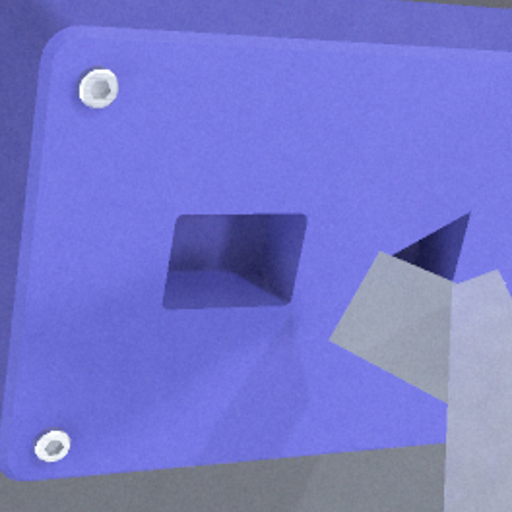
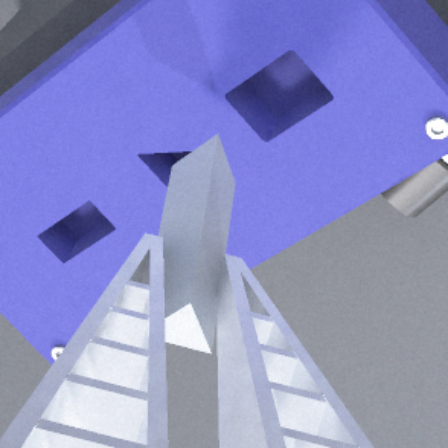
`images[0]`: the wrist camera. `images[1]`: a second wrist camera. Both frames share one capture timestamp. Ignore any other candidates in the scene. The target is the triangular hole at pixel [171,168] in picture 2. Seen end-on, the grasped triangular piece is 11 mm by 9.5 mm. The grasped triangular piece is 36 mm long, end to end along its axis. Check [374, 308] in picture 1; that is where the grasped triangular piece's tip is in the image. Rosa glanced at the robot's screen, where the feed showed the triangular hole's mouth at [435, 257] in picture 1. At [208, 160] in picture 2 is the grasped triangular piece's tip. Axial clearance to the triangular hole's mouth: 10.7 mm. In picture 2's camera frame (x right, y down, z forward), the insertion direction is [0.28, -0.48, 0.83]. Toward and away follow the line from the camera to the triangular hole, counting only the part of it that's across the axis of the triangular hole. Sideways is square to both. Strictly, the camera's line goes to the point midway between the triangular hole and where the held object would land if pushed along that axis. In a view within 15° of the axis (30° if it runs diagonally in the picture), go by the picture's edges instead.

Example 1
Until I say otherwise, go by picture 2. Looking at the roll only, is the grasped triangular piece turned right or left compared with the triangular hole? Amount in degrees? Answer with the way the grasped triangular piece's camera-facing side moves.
Left, 31 deg

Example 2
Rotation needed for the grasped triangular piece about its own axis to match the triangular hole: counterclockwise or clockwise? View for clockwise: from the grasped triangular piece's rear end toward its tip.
Clockwise
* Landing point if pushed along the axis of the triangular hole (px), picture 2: [224, 128]

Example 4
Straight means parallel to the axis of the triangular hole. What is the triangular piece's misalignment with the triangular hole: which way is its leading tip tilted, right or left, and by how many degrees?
Left, 12 degrees
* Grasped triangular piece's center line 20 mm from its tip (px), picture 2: [193, 248]
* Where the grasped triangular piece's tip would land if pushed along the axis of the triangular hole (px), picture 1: [329, 265]
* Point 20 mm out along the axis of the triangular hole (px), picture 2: [136, 233]

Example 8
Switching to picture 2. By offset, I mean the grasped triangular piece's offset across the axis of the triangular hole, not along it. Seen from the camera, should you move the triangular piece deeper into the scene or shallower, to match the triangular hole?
Deeper

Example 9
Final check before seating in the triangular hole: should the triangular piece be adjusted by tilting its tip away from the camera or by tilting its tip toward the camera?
It should be adjusted by tilting its tip 5° away from the camera.
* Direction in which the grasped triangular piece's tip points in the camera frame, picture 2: [0.12, -0.63, 0.77]
